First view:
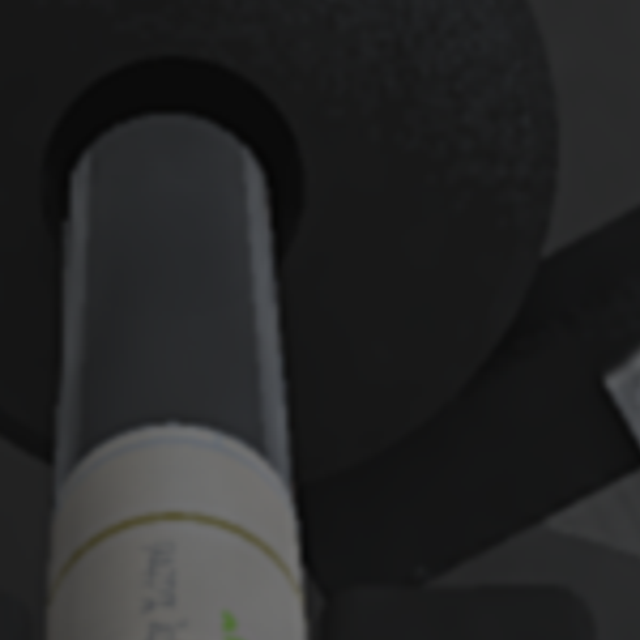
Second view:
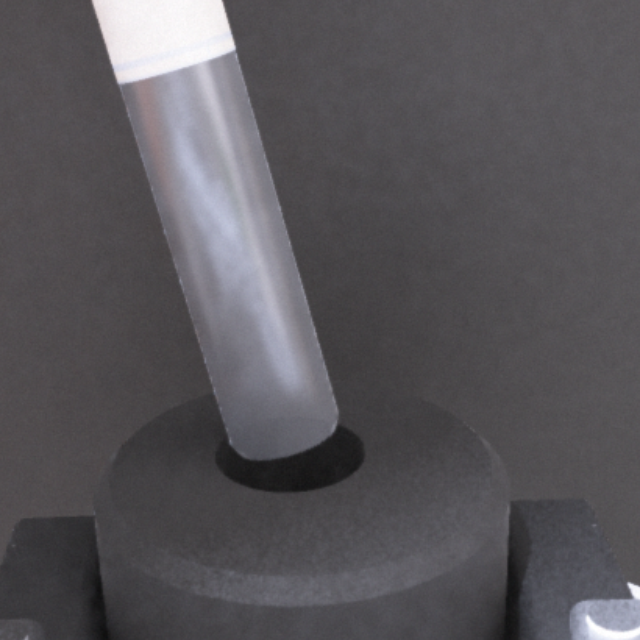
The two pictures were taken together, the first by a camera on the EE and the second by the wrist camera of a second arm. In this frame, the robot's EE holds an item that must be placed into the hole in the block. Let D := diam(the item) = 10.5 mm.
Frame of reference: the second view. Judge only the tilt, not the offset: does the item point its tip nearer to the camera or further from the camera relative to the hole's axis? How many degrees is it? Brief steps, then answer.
If it were straight, the item would be seen about 61° from end-on
It's seen about 70° from end-on
Its back end leans 70 - 61 = 9° further from the camera, so its tip points nearer to the camera
Final answer: 9° nearer

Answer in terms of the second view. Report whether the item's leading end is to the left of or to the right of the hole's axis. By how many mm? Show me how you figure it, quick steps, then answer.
Tip at (287, 437), hole at (290, 452)
Gap along the axis ≈ 1.4 mm
Pushed straight in, it lands at (287, 450)
Its miss has a component of 2.2 px to the left
Scale that way ≈ 10.7 px/mm
Offset = 2.2 / 10.7 = 0.2 mm
Final answer: 0.2 mm left

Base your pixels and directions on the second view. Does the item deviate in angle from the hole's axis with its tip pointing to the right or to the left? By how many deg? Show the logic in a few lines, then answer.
Tip at (287, 437)
30 mm back along its center line: (194, 126)
If it were straight, that would be at (273, 123)
The difference has a component of 80.6 px to the left
At about 11.69 px/mm, that's 80.6 / 11.69 = 6.9 mm
Its back end leans asin(6.9 / 30) = 13° that way, so its tip points to the right
Final answer: 13° right

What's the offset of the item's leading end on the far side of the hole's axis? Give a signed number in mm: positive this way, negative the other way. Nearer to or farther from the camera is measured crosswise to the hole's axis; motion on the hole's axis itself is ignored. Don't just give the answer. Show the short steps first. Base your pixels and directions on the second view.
Tip at (287, 437), hole at (290, 452)
Gap along the axis ≈ 1.4 mm
Pushed straight in, it lands at (287, 450)
Its miss has a component of 2.4 px further from the camera
Scale that way ≈ 5.35 px/mm
Offset = 2.4 / 5.35 = 0.4 mm
Final answer: +0.4
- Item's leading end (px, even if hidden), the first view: (167, 198)
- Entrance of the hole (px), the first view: (172, 187)
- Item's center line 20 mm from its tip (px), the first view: (170, 371)
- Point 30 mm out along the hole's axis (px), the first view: (182, 285)
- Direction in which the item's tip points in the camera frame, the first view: [0.06, -0.38, 0.92]
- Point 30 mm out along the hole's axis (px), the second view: (276, 140)
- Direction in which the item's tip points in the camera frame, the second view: [0.27, 0.93, 0.25]
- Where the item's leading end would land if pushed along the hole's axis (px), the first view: (167, 194)
